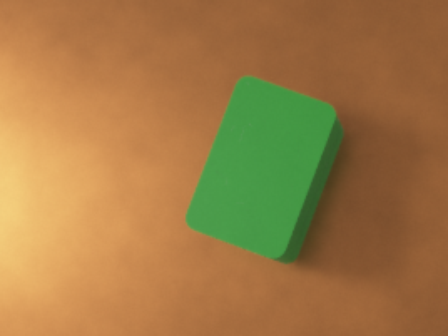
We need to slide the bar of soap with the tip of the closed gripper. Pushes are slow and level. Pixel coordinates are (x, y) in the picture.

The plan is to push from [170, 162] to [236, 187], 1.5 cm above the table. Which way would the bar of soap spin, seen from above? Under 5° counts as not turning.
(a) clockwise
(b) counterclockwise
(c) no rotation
b
